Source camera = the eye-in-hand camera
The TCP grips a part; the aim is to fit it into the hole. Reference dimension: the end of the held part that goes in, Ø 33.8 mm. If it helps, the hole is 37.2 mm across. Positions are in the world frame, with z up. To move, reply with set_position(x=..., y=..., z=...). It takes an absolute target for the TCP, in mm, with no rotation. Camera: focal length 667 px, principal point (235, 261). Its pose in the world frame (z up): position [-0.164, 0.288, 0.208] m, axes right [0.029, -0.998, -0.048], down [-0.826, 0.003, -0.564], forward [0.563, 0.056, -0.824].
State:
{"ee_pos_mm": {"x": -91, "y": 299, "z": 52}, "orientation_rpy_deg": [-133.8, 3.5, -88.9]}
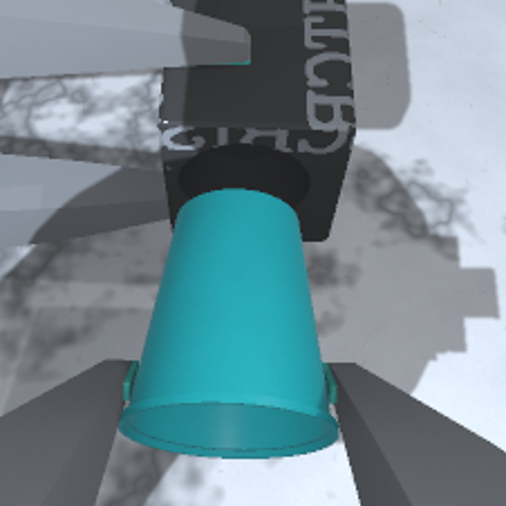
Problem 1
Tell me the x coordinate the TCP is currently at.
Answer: -91 mm
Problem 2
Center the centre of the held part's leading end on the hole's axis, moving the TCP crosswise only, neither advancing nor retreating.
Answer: set_position(x=-91, y=297, z=55)
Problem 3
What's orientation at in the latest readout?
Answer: [-133.8, 3.5, -88.9]
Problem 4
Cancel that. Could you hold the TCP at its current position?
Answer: set_position(x=-91, y=299, z=52)
